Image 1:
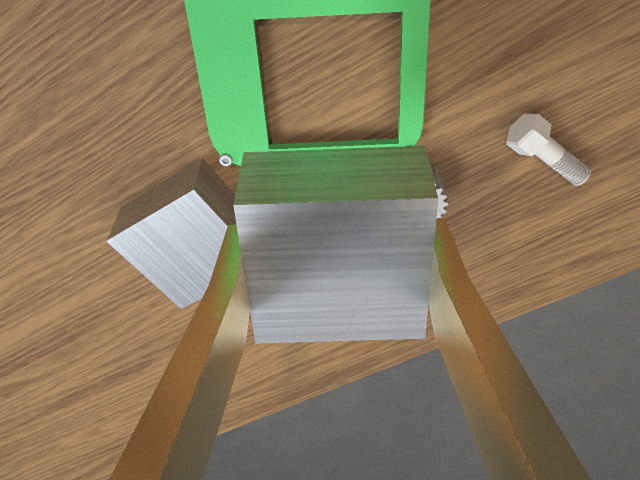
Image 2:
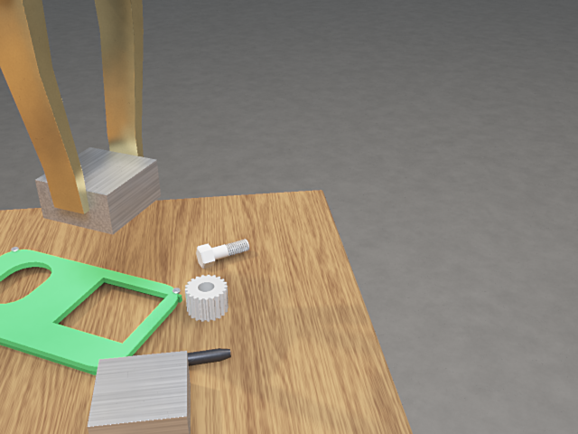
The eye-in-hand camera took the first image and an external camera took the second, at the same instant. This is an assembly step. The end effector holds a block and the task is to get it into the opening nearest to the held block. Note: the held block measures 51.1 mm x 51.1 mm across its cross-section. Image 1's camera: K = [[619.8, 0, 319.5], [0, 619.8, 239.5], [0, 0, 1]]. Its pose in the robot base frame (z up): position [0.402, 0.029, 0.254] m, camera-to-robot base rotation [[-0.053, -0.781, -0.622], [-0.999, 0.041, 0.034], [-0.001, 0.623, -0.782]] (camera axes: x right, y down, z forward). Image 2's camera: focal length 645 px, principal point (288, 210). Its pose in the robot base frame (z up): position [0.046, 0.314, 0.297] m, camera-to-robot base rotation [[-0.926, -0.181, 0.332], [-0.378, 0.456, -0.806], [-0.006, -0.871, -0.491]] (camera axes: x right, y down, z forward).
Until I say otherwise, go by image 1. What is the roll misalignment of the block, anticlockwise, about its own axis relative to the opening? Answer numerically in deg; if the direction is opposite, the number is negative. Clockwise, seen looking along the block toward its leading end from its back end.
-1

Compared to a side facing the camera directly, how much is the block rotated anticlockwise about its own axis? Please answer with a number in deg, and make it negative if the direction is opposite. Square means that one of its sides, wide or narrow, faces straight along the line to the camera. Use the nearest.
0

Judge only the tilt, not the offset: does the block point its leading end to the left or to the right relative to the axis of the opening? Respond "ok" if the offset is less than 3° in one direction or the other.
ok

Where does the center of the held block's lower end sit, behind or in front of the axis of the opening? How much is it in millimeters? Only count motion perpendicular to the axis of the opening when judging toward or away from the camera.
7 mm behind

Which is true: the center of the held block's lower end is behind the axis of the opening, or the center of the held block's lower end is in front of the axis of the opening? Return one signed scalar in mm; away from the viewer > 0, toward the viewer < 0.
+7
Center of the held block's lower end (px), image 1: (336, 221)
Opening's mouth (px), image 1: (330, 85)
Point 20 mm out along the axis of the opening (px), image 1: (331, 108)
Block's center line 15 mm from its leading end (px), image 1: (337, 252)
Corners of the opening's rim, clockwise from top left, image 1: (253, 19), (402, 11), (398, 143), (268, 149)
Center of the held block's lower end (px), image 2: (103, 206)
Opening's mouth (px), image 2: (112, 308)
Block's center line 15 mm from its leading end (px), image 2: (100, 185)
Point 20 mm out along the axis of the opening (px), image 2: (108, 284)
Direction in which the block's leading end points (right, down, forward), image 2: [0.01, 0.87, 0.49]
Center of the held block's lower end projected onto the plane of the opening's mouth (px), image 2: (121, 310)
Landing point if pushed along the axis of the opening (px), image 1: (332, 102)
